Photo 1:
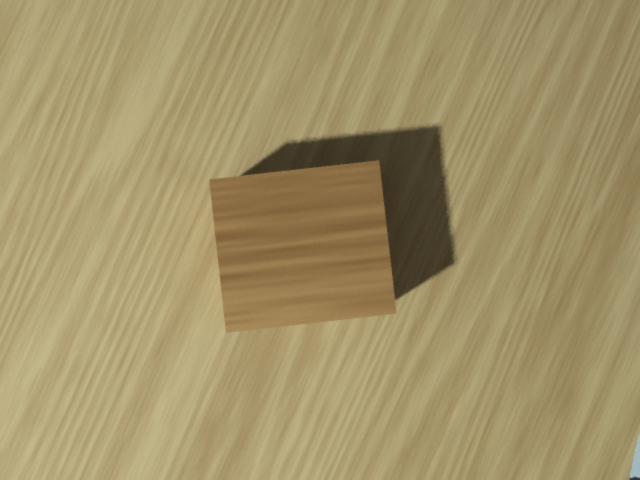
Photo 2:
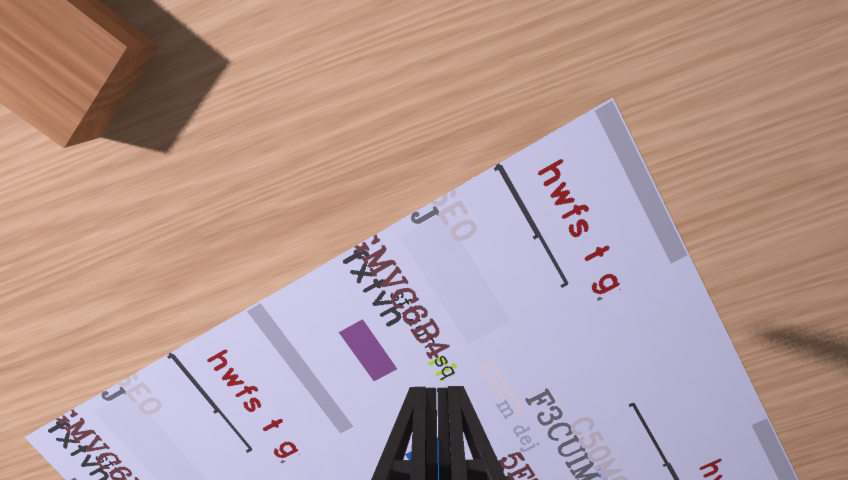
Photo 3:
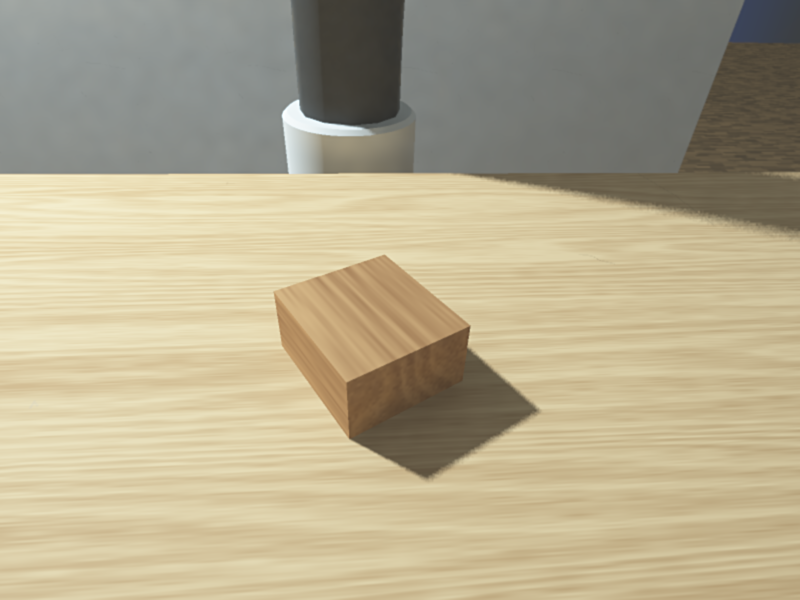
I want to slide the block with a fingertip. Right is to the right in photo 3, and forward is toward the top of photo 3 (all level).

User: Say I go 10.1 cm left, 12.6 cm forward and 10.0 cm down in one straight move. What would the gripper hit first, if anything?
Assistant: The block
